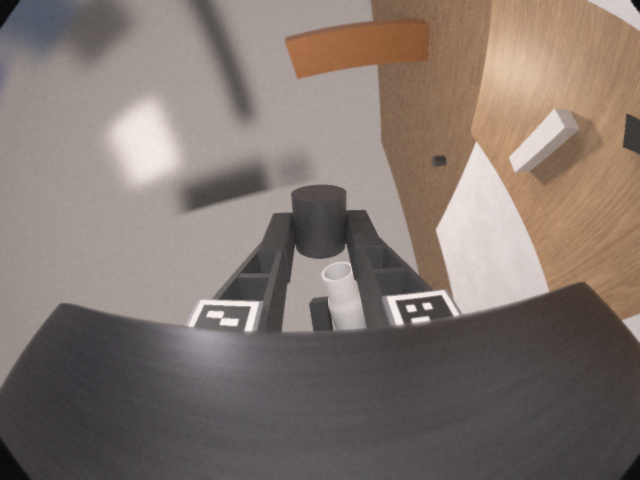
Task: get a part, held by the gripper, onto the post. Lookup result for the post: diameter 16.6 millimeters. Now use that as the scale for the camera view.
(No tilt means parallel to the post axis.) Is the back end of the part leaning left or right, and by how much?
Right, 12°

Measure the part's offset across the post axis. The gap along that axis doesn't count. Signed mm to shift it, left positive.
-4.2 mm

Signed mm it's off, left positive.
4.2 mm

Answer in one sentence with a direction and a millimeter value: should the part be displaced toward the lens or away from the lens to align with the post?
It should be displaced 3.4 mm away from the lens.

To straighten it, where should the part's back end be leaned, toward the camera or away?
It should be leaned away from the camera.
